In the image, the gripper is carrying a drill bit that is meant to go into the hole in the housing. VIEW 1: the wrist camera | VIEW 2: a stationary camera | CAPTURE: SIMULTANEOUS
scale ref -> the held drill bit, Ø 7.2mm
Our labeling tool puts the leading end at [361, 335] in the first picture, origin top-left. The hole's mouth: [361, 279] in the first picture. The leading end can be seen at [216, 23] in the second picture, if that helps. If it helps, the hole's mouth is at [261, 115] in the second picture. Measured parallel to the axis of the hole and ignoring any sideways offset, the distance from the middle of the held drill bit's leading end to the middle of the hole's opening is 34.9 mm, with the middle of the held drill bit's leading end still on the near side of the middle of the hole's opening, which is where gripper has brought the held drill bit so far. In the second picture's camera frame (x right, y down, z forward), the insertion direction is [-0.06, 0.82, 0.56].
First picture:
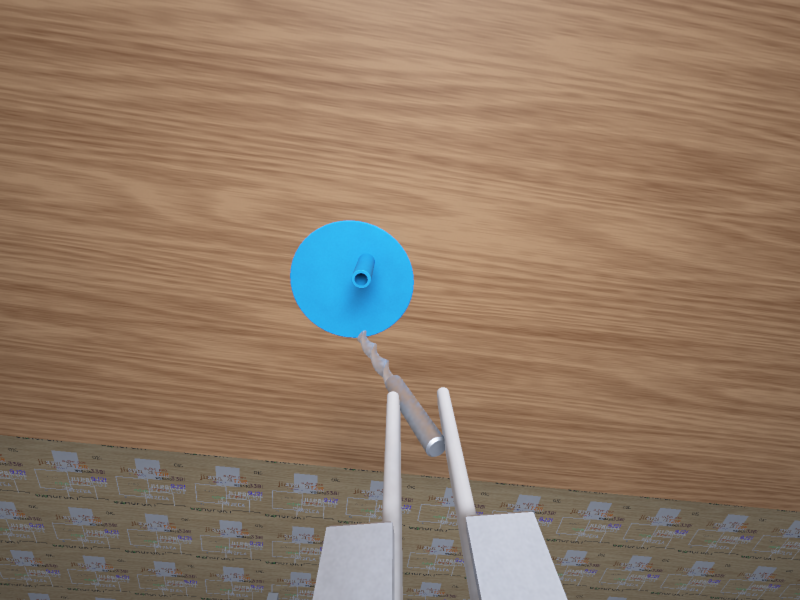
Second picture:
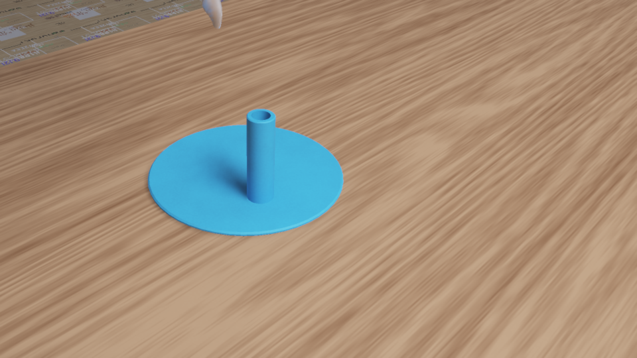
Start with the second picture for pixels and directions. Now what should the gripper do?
Tilt the drill bit's tail end 10.2° right and 18.0° farther from the camera, pivoting on its leading end. Shift the drill bit 17 mm right and 10 mm closer to the camera. Then push it straight in.
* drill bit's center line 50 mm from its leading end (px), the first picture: [394, 383]
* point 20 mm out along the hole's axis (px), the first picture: [357, 290]
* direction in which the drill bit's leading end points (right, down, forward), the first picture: [-0.35, -0.29, 0.89]
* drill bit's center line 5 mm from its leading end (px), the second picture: [213, 12]
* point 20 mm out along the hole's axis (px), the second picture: [261, 70]
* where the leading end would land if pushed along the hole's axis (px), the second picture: [219, 103]
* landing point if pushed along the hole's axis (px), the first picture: [367, 309]
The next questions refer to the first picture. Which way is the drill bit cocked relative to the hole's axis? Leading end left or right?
left
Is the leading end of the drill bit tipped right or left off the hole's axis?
left
